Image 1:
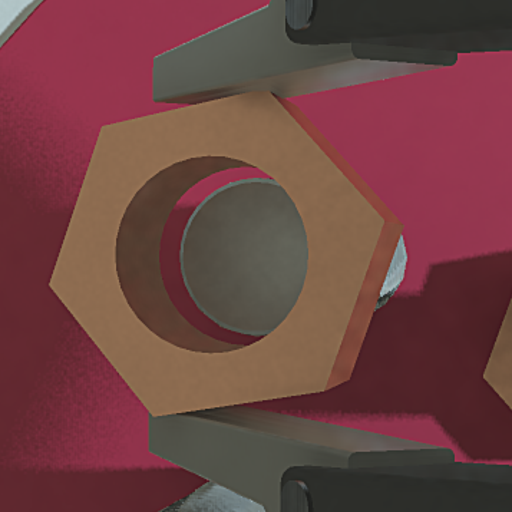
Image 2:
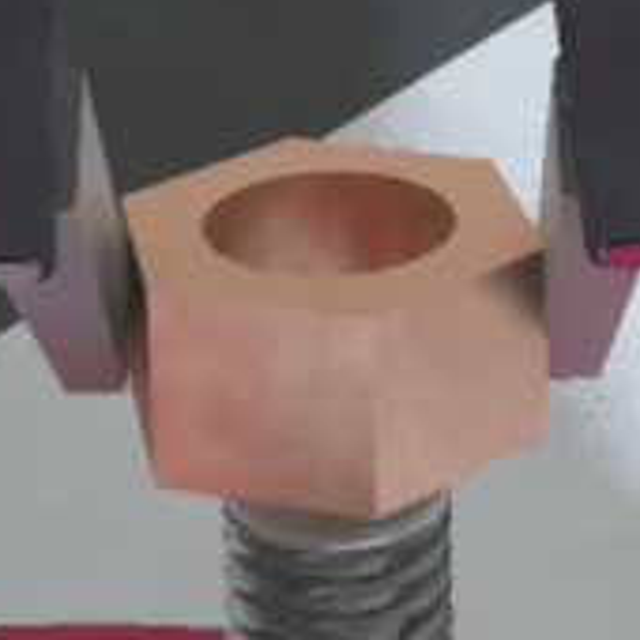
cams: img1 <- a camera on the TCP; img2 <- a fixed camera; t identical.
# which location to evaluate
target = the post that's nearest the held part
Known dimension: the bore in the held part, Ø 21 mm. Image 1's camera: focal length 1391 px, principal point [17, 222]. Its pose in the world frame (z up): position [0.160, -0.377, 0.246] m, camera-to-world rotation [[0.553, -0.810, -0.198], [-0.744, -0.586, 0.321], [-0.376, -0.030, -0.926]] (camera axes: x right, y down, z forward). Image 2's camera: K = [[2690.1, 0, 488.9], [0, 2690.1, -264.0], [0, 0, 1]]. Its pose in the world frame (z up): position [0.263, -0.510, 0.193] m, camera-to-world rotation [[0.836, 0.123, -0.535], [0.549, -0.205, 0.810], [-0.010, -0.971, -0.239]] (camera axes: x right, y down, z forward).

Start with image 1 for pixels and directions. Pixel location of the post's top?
[255, 256]
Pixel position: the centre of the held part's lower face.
[245, 256]
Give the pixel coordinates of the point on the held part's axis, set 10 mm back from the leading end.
[224, 255]
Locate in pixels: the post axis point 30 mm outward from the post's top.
[190, 254]
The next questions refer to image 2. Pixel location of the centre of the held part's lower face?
[333, 410]
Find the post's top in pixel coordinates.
[335, 478]
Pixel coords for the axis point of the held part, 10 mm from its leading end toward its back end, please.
[331, 300]
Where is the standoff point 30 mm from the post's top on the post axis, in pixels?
[326, 145]
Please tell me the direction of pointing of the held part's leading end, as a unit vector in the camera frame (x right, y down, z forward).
[0.01, 0.97, 0.24]
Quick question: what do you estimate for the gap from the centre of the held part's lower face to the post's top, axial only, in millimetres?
6.4 mm
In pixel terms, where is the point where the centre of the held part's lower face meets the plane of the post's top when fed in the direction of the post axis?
[335, 480]
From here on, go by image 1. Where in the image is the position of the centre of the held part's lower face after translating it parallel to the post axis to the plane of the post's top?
[257, 256]
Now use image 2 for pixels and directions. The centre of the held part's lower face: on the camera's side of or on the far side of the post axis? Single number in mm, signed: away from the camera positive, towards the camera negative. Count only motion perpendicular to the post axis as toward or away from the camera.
-0.2
